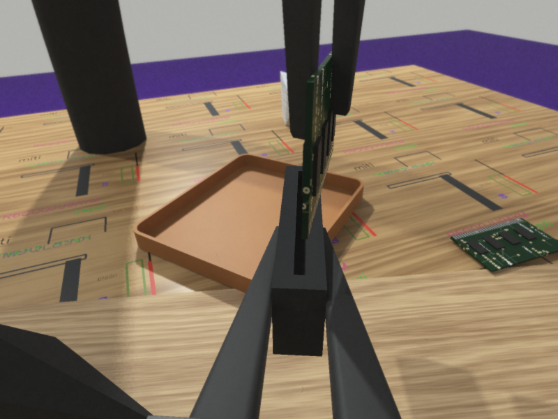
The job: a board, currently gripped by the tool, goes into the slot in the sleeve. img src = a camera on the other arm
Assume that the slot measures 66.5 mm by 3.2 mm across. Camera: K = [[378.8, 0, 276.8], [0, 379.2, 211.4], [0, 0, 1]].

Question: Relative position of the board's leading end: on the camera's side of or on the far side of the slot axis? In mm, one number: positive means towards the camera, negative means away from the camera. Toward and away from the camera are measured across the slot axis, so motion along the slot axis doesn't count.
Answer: 0
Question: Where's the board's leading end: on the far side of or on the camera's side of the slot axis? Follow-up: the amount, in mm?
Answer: 0 mm
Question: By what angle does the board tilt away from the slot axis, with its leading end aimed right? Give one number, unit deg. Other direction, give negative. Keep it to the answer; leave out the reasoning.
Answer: 0
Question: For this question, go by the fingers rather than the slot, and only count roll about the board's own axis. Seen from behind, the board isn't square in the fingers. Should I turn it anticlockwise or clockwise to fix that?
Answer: clockwise
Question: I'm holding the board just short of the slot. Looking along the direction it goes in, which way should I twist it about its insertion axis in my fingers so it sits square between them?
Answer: Clockwise
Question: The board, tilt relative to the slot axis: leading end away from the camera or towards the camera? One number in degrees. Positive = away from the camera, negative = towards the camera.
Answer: -1
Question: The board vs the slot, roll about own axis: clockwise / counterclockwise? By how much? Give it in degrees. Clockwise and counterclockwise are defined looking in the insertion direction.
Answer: 9° clockwise
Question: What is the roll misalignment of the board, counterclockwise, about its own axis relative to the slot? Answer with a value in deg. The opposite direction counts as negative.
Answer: -9
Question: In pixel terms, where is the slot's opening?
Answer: [301, 211]
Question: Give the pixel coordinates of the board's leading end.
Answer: [320, 184]
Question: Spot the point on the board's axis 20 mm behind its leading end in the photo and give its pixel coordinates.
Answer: [324, 123]
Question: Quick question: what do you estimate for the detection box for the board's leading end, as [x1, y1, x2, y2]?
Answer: [302, 151, 332, 237]
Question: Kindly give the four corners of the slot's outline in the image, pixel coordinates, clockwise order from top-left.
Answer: [298, 171], [306, 171], [305, 275], [293, 274]
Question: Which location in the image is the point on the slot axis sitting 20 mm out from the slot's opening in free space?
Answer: [302, 156]
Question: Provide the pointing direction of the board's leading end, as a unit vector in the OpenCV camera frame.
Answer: [0.01, 0.87, 0.49]
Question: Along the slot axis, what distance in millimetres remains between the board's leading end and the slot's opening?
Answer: 10 mm
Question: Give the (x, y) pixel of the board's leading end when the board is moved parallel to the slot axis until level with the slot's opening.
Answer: [319, 212]
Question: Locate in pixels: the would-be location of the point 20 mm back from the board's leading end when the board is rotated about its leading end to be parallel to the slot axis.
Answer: [324, 124]
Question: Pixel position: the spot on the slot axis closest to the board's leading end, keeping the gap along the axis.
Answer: [301, 183]
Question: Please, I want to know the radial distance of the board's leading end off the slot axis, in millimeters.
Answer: 6
